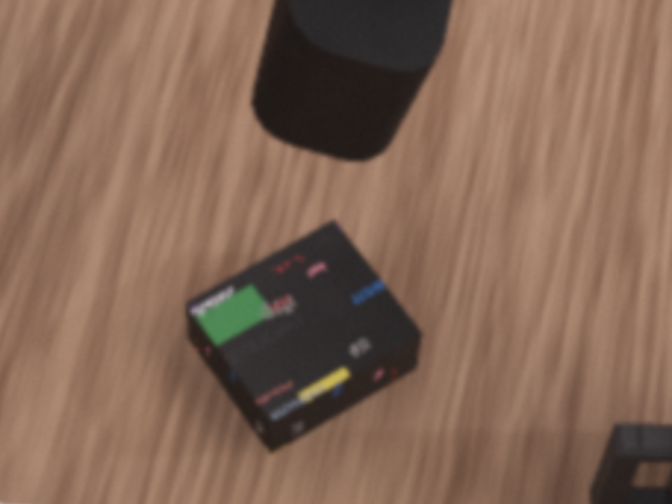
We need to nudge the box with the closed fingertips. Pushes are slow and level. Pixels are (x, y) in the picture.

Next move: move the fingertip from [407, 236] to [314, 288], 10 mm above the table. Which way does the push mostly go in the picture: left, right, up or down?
left

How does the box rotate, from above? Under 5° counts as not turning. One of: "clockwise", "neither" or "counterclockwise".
counterclockwise
